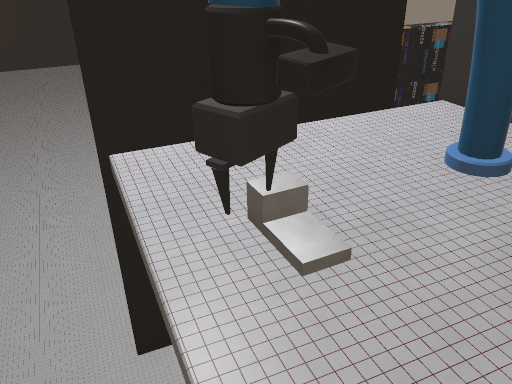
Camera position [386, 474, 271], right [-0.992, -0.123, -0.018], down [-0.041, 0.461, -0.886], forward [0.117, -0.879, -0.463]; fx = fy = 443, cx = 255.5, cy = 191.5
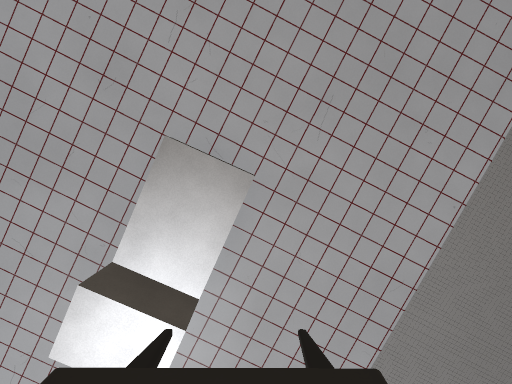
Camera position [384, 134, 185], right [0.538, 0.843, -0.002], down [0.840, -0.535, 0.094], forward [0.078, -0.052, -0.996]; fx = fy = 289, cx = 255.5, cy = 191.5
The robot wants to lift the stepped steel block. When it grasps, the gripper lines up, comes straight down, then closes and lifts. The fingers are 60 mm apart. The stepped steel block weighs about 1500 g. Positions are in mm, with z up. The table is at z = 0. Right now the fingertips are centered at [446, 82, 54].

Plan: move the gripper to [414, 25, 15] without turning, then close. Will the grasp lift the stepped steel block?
No

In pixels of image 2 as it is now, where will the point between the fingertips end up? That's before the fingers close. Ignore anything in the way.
[133, 302]

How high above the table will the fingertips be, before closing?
15 mm

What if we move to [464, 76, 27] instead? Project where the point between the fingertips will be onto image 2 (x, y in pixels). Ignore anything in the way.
[246, 335]
